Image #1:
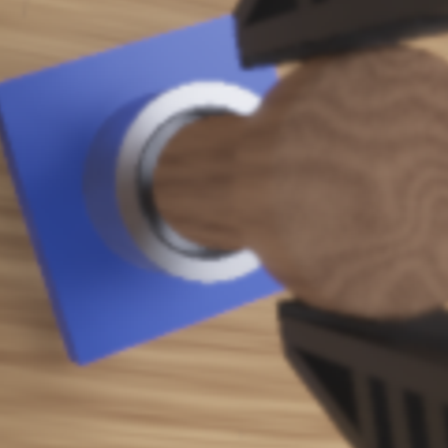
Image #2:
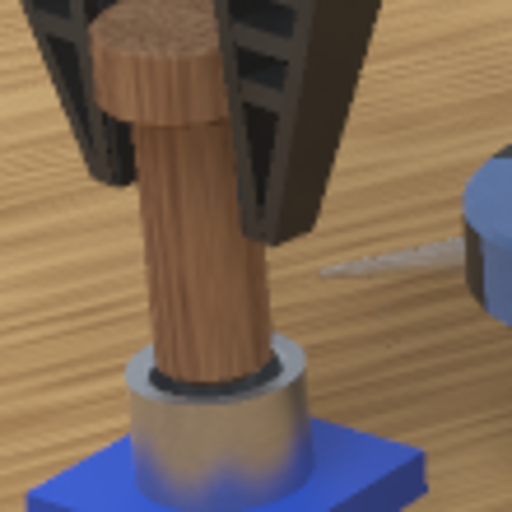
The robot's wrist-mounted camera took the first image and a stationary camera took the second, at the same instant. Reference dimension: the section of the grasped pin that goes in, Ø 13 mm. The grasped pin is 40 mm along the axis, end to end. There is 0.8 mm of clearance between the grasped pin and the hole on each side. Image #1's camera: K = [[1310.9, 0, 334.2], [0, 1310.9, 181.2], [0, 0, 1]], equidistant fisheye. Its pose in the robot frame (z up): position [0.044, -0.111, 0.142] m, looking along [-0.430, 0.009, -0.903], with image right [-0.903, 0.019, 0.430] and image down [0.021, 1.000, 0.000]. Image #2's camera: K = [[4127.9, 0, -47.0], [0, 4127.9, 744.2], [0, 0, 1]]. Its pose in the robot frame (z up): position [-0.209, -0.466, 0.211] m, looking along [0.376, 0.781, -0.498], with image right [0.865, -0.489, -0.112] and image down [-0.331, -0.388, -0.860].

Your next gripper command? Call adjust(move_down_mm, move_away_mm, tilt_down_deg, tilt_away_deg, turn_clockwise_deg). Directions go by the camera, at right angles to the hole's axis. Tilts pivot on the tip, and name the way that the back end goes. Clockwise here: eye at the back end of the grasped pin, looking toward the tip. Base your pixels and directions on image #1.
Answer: adjust(0.0, 0.0, 0, 0, 0)
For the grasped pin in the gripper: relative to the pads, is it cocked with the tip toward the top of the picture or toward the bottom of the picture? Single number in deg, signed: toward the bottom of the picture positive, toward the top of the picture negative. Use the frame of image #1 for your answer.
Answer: 0
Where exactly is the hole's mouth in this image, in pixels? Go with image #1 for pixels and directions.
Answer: (210,182)
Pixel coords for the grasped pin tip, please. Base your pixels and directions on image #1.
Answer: (211,182)
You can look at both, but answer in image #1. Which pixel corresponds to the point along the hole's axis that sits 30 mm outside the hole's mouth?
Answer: (340,182)
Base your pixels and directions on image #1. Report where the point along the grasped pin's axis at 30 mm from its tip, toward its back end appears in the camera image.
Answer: (341,181)
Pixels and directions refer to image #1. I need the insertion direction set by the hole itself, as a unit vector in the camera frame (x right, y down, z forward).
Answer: [-0.43, 0.00, 0.90]
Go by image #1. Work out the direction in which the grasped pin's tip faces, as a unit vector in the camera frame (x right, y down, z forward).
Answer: [-0.43, 0.00, 0.90]
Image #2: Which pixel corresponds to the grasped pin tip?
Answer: (214,364)
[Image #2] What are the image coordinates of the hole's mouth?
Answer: (214,365)
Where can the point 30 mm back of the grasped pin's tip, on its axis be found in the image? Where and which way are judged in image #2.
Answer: (192,107)
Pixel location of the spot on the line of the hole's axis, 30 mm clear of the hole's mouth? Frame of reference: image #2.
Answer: (191,109)
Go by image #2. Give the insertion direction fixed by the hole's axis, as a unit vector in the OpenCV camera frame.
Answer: [0.11, 0.86, 0.50]
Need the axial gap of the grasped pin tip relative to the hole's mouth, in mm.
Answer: 0.2 mm
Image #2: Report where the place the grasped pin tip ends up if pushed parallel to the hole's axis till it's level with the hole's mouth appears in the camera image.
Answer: (214,365)
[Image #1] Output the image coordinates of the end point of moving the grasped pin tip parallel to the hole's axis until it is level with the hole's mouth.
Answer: (210,182)
